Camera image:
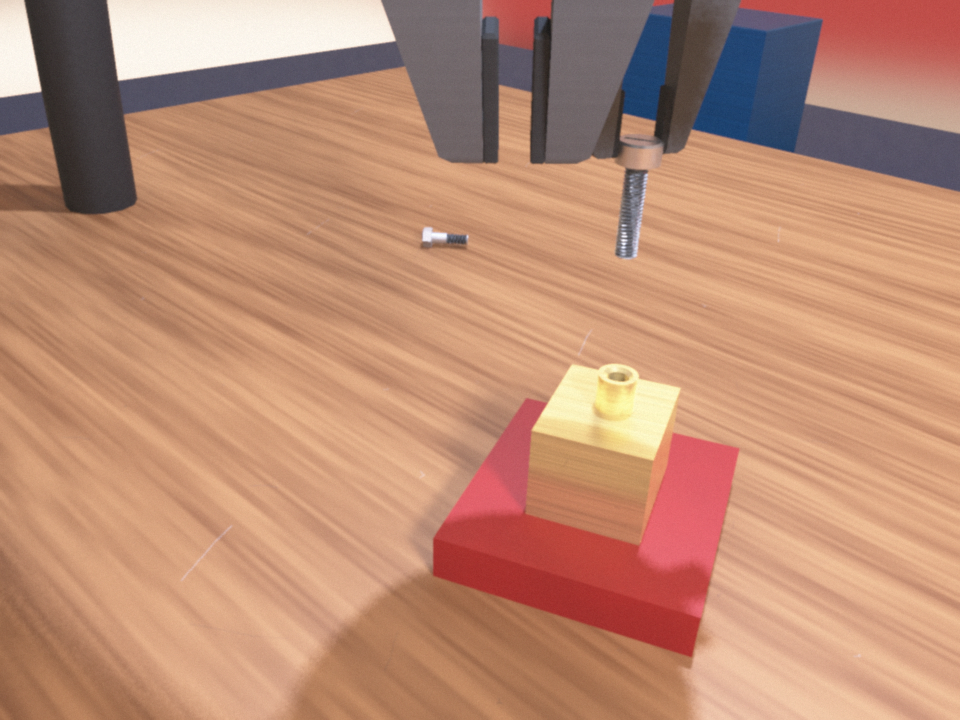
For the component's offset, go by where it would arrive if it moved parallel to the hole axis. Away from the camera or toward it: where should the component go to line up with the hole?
Away from it
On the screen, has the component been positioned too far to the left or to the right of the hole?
It has been positioned too far to the left.
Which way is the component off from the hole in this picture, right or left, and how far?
Left, 2.2 mm
